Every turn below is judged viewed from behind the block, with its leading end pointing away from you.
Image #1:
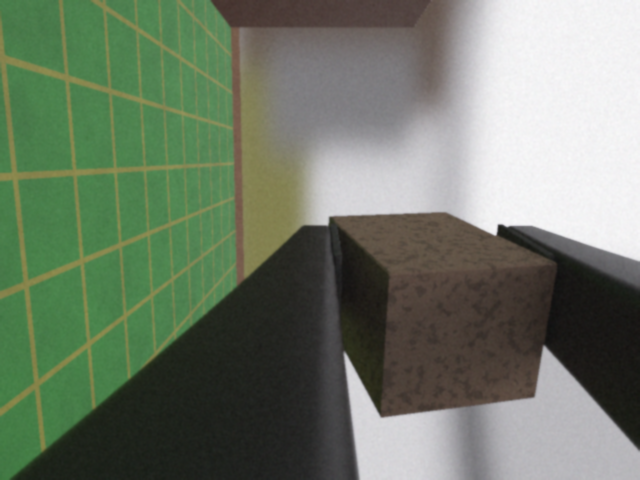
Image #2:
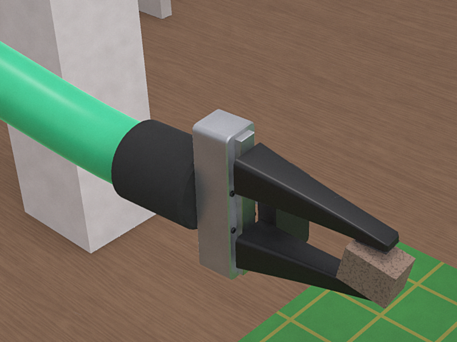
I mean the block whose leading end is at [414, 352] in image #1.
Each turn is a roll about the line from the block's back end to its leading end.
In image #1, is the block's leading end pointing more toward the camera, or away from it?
away
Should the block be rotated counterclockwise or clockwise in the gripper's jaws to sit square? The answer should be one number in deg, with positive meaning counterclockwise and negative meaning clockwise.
-12
